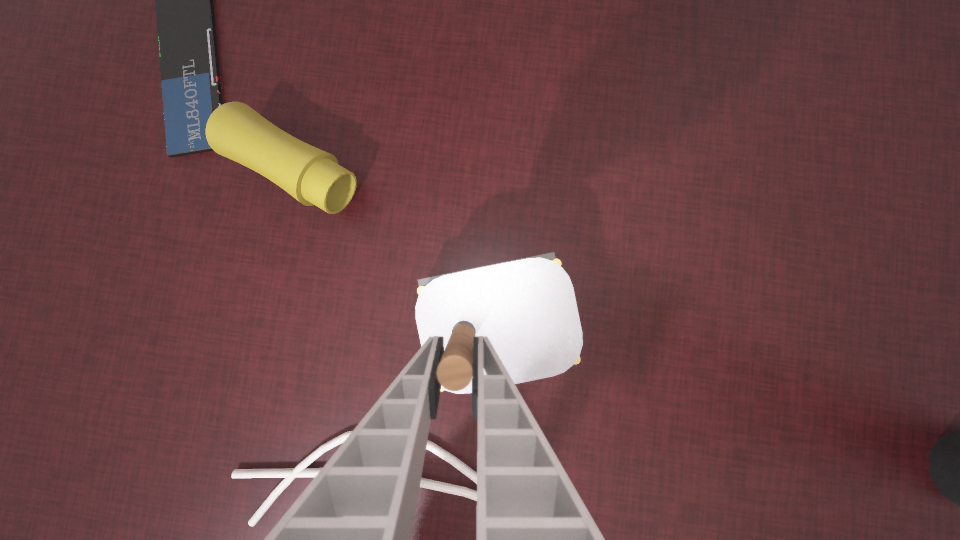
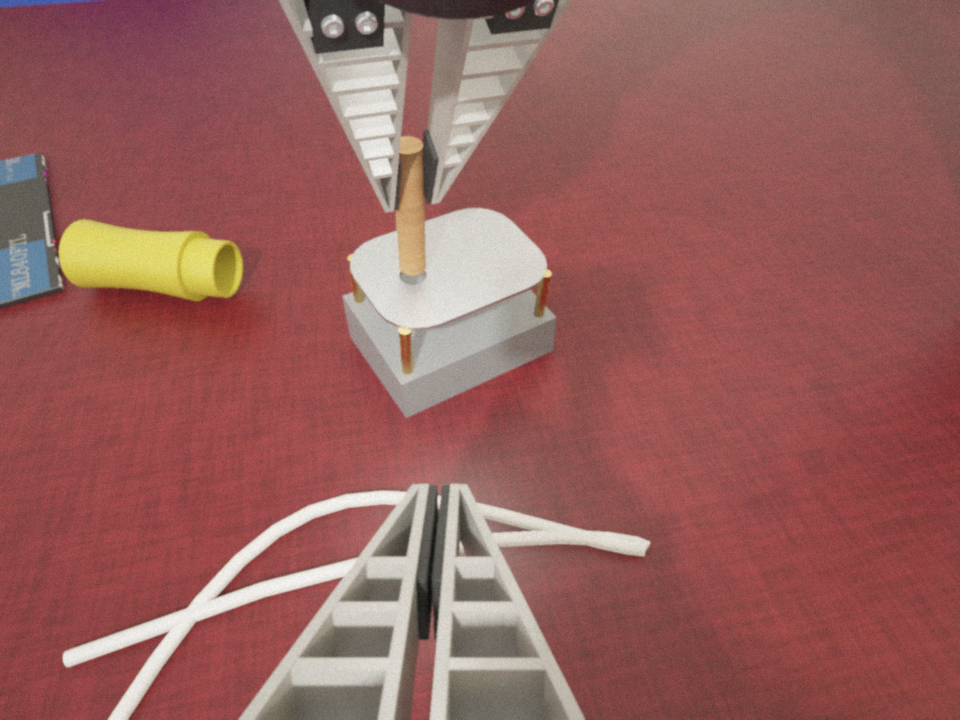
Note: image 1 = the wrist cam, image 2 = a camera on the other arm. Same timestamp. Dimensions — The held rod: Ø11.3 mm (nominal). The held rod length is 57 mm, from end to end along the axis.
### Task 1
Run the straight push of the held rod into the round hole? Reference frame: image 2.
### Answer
Yes. It's lined up and straight, so slide it straight in.
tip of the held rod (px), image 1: (463, 335)
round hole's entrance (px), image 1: (463, 332)
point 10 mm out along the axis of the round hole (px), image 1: (462, 336)
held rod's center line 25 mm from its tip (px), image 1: (460, 348)
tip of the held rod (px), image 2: (412, 266)
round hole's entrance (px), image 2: (412, 275)
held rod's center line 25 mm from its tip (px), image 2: (410, 218)
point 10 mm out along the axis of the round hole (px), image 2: (412, 257)
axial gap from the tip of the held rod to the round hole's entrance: 5.3 mm
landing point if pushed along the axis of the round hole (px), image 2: (413, 275)
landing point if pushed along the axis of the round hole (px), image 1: (463, 333)

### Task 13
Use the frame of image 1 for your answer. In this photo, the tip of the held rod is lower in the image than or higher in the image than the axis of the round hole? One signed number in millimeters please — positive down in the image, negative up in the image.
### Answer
0.3
